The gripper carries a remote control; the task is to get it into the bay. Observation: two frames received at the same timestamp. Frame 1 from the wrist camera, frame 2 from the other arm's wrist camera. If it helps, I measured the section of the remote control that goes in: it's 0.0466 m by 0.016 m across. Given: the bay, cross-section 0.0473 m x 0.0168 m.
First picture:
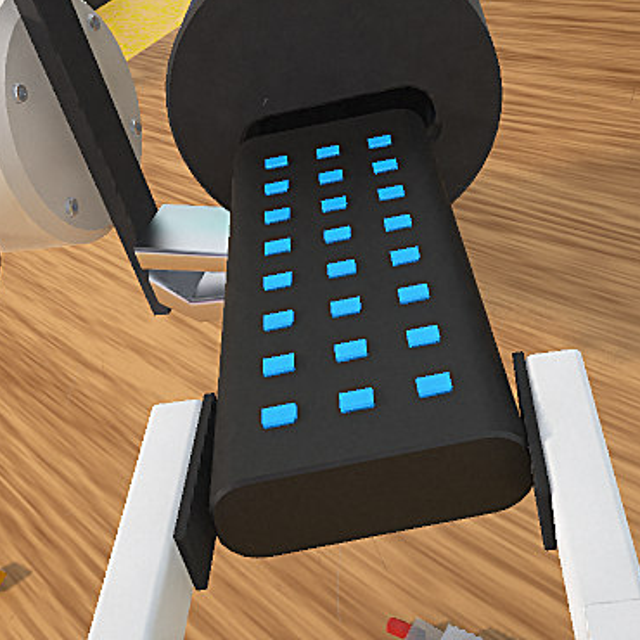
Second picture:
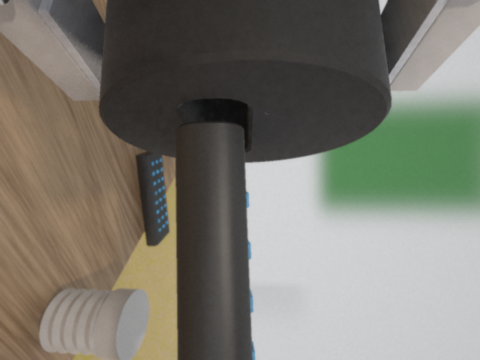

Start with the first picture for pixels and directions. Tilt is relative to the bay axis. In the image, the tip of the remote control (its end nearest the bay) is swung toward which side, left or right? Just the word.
left

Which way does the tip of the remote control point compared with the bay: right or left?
Left

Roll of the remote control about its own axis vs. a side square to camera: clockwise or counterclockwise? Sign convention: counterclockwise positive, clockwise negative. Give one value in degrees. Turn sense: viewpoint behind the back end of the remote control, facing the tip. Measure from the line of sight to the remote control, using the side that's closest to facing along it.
+5.1

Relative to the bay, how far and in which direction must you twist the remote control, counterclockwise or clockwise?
Twist it 3.4° counterclockwise.

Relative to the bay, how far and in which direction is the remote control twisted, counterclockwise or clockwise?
It's twisted 3.4° clockwise.

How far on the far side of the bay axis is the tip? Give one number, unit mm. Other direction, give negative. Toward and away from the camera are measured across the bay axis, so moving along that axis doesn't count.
+3

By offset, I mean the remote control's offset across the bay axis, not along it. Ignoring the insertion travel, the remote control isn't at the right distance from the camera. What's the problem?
It's too far from the camera.

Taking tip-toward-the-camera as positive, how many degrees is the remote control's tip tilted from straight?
-1.9 degrees

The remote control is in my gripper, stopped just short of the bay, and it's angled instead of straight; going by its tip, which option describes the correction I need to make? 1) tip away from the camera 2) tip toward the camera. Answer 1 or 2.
2
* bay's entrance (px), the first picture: [340, 135]
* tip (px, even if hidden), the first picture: [331, 151]
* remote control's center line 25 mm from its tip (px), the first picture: [337, 201]
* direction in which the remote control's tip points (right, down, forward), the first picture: [-0.09, -0.50, 0.86]
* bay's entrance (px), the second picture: [221, 134]
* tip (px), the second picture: [214, 144]
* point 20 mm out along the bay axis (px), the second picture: [222, 199]
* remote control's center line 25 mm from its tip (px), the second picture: [216, 229]
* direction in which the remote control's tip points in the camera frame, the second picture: [-0.04, -0.99, 0.11]
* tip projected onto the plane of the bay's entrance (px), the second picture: [213, 131]
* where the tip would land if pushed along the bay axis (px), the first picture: [331, 144]

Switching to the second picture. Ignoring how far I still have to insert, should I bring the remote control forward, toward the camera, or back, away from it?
I should bring it back.

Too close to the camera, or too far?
Too close.
